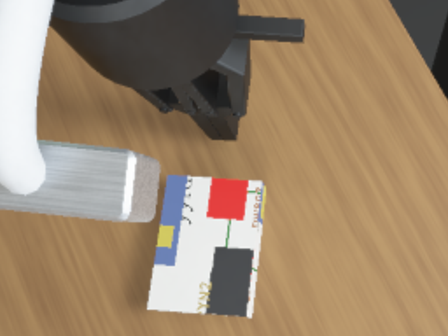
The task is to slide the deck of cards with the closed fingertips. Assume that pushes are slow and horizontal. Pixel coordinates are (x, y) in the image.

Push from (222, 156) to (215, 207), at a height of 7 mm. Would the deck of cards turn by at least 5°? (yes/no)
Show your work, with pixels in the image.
In the image, it goes mostly down.
The center of mass is at (209, 246).
The push's line passes through the center of mass.
Pushing down, through the center of mass, slides it with almost no turn.
Answer: no
